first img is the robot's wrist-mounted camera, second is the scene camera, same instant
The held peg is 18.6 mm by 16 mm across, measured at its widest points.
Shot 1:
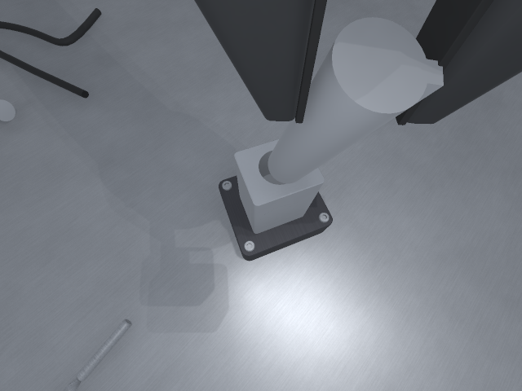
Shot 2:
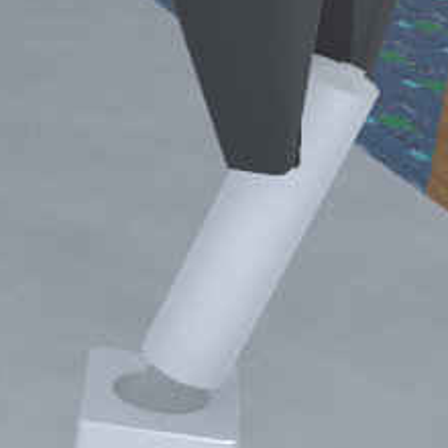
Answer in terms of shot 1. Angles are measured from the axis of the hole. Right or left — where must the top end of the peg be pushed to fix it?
It must be pushed to the left.
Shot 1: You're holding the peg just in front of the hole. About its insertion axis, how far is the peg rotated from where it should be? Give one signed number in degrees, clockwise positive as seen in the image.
+23°
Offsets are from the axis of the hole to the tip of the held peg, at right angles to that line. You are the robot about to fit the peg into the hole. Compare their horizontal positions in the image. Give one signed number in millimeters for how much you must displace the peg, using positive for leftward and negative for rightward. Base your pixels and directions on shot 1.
+3.2 mm
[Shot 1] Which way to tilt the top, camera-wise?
Away from the camera.
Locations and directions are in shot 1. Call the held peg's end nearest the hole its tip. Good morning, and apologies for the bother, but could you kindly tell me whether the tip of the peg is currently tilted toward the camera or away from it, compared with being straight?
Away
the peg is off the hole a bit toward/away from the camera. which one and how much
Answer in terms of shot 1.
toward, 1.6 mm
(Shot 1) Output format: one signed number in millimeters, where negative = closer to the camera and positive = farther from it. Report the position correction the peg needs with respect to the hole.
1.6
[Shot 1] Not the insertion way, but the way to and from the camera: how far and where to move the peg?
1.6 mm farther from the camera
